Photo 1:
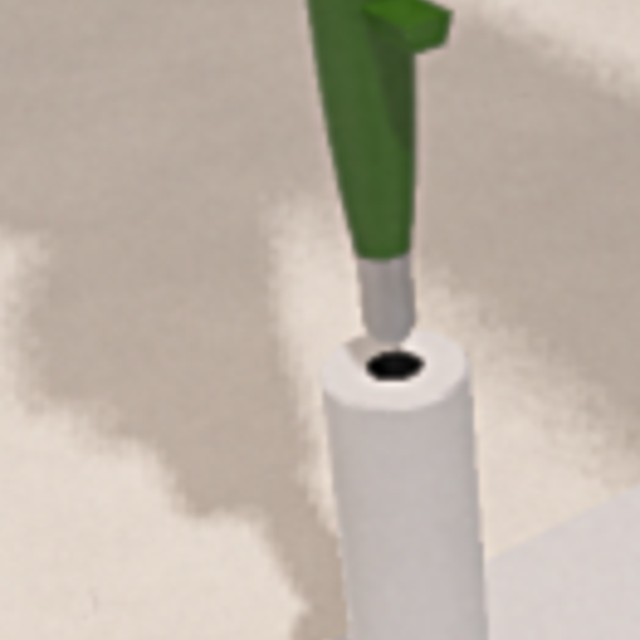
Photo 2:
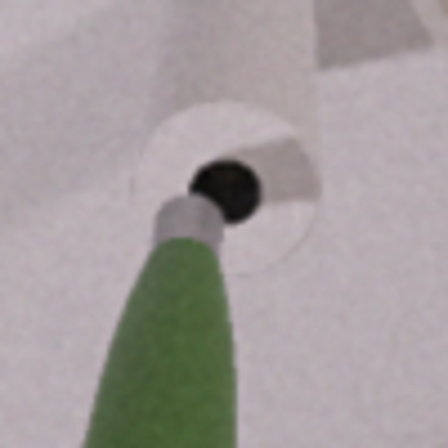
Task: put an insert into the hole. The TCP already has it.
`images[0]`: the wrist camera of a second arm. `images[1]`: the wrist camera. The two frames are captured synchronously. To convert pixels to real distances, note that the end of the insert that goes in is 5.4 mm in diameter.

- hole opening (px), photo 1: (394, 366)
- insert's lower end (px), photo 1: (390, 335)
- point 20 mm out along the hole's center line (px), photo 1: (378, 187)
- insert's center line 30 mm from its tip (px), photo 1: (364, 50)
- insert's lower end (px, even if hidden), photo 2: (190, 217)
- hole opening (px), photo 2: (225, 192)
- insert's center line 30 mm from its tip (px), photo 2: (165, 407)
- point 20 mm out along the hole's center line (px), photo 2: (218, 304)
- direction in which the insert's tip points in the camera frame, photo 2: [0.12, -0.34, 0.93]
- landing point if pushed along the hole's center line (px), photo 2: (192, 190)
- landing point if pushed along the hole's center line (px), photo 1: (395, 380)

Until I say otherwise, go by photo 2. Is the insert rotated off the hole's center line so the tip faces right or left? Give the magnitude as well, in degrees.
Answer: right, 1 degree

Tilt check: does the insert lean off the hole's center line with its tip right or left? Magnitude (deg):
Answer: right, 1 degree

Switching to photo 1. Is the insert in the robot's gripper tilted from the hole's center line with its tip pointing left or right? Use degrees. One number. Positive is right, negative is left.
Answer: 0
